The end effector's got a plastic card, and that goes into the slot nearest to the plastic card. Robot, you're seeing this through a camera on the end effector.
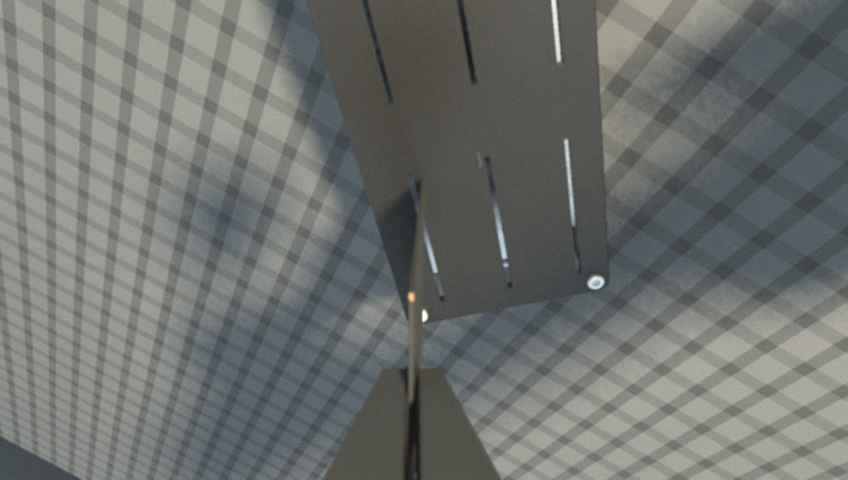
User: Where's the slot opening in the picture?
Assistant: (427, 242)
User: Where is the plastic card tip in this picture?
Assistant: (422, 256)
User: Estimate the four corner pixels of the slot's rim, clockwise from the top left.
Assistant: (406, 175), (412, 174), (444, 299), (440, 300)
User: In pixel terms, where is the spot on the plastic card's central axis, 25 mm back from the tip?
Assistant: (420, 287)
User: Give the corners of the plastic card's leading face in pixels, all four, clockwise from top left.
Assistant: (421, 182), (424, 182), (422, 323), (420, 323)
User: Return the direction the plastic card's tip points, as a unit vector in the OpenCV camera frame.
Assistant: [0.02, -0.34, 0.94]
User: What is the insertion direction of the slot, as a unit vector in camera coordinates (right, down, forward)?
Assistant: [-0.04, -0.54, 0.84]
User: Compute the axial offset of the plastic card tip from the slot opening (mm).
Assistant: 8.1
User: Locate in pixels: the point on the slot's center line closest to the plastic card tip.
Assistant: (428, 255)
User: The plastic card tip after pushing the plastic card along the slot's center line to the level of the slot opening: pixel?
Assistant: (421, 243)
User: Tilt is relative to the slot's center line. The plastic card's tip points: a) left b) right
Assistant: b
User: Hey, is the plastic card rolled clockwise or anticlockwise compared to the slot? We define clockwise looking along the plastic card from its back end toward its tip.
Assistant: clockwise
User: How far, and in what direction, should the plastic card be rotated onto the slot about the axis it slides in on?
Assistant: 13 degrees counterclockwise
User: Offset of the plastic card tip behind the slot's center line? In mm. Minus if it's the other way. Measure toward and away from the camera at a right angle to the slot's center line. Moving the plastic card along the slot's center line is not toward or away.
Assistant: +0.4
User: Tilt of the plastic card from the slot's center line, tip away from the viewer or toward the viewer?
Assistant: away
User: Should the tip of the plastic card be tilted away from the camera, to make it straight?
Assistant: No
